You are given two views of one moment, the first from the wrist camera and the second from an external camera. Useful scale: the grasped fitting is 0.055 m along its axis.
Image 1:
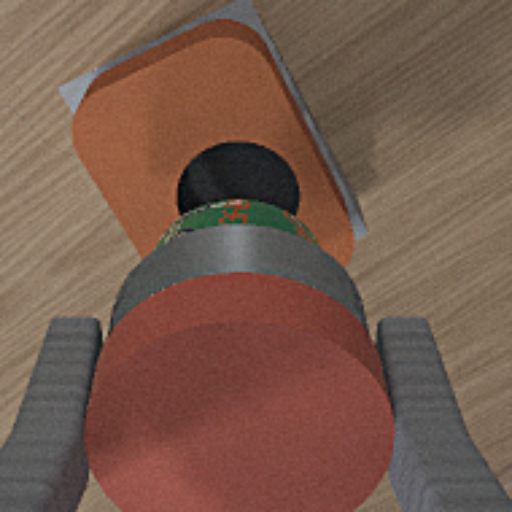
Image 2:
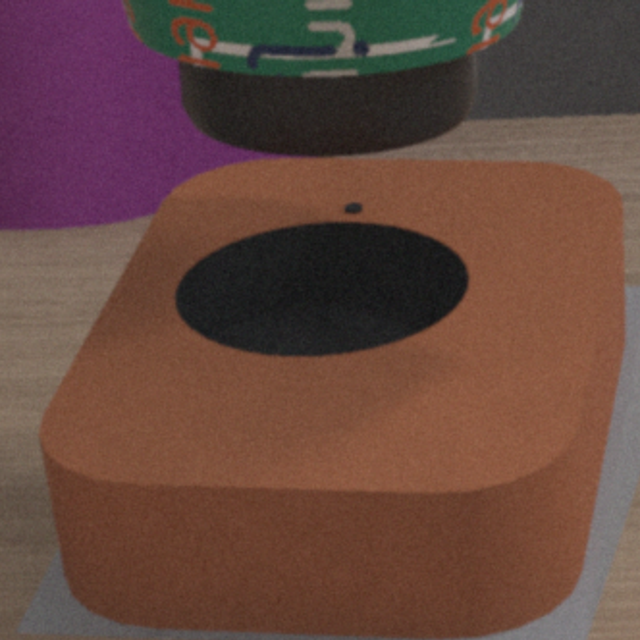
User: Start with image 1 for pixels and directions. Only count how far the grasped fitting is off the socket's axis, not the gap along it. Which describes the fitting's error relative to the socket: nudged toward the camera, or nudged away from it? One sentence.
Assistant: It's nudged away from the camera.

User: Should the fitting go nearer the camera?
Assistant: Yes

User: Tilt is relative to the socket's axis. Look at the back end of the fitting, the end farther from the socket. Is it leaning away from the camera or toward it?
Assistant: Away

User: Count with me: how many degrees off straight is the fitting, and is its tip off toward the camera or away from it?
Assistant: 5 degrees, toward the camera.

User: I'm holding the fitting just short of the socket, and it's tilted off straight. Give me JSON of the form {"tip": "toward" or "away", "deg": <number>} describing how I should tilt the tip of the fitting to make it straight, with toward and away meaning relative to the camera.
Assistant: {"tip": "away", "deg": 5}
